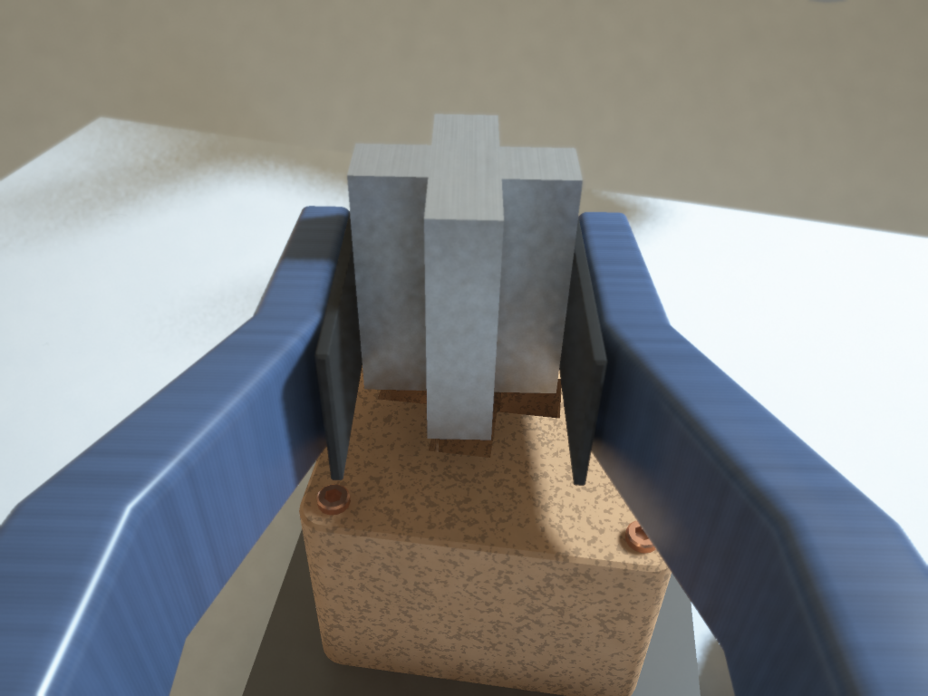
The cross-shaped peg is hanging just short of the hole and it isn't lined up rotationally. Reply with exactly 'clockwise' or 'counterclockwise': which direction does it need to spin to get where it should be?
clockwise

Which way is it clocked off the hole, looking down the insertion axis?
Counterclockwise

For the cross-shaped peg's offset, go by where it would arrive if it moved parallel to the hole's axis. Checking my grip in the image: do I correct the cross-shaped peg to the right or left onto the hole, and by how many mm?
Right, 2.1 mm

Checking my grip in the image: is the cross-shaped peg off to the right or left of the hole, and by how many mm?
Left, 2.1 mm

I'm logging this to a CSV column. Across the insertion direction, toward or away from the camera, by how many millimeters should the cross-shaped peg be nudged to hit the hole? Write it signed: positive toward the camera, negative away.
-4.2
